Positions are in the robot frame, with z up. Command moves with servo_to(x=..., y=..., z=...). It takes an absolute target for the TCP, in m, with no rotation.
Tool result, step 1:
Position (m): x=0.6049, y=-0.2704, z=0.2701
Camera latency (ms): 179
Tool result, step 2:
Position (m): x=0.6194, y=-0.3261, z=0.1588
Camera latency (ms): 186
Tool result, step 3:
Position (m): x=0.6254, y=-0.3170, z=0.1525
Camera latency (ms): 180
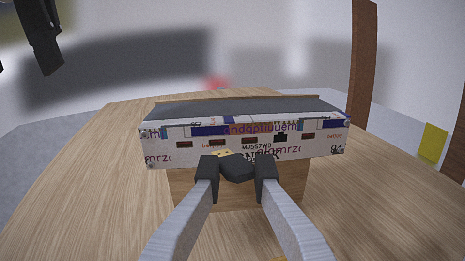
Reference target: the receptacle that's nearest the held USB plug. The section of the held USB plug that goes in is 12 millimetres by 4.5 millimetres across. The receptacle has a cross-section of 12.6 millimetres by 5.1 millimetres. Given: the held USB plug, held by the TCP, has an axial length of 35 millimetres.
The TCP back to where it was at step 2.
servo_to(x=0.6194, y=-0.3261, z=0.1588)
